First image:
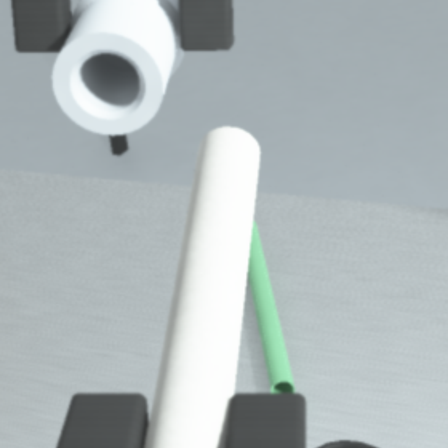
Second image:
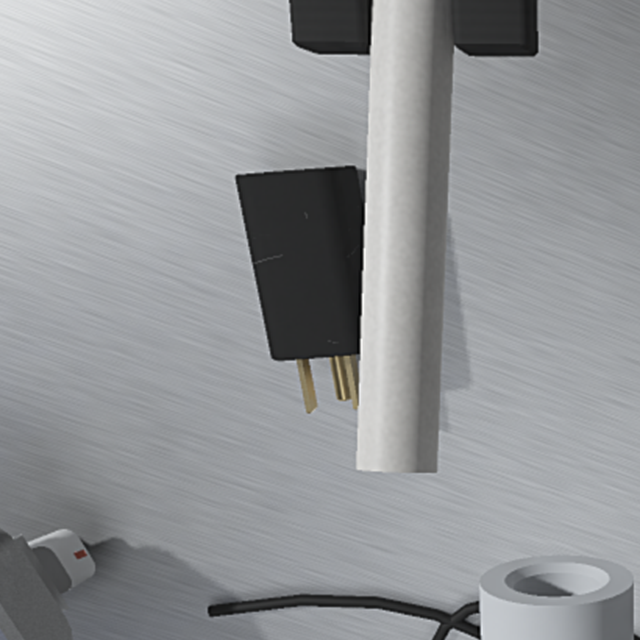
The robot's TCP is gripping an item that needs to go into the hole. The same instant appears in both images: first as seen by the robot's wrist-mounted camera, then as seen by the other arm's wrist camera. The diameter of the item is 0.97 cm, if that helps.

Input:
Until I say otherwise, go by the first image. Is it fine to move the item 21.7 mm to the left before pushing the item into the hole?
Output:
No. Tilt the item's back end 12 deg nearer to the camera, pivoting on its leading end. Then make that move, and slide it straight in.
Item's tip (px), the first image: (229, 151)
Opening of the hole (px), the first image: (107, 84)
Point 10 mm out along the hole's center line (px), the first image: (97, 109)
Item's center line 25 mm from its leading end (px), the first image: (213, 261)
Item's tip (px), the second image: (397, 470)
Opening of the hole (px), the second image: (557, 578)
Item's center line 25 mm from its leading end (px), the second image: (404, 266)
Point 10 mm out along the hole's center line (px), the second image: (556, 498)
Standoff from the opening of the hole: 11.3 mm
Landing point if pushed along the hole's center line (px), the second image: (401, 557)
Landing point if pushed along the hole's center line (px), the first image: (233, 121)

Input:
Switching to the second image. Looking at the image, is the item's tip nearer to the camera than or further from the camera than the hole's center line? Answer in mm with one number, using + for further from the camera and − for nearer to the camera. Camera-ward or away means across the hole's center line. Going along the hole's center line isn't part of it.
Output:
11.0
